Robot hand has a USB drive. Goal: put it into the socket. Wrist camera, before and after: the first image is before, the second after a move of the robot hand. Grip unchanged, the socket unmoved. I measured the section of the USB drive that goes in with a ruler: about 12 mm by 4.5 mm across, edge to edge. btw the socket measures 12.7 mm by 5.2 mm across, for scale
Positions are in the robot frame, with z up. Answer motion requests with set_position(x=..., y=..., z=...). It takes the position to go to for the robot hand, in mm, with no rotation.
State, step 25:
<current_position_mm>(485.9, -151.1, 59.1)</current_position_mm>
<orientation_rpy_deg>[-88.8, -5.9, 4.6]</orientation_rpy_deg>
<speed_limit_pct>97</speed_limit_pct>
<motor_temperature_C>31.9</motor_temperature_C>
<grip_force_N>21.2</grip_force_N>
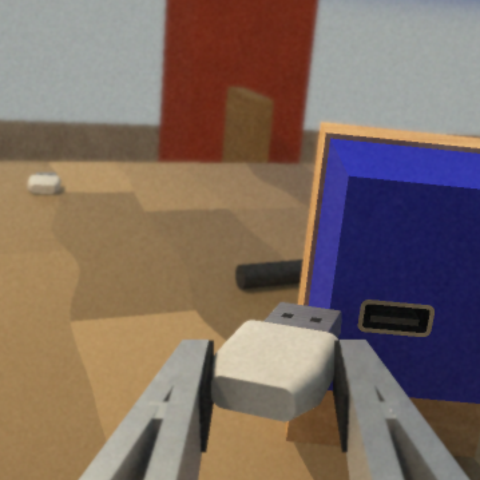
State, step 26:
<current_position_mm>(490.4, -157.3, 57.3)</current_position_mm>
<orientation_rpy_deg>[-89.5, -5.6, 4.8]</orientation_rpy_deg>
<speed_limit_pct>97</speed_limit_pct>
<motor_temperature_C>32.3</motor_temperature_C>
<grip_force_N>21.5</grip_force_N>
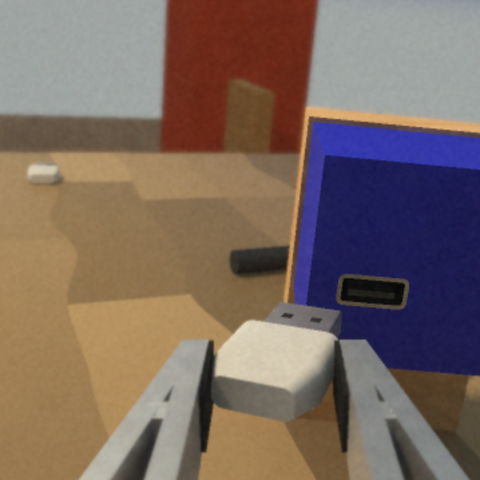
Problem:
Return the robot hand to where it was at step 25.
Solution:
set_position(x=485.9, y=-151.1, z=59.1)
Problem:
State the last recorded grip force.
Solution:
21.5 N
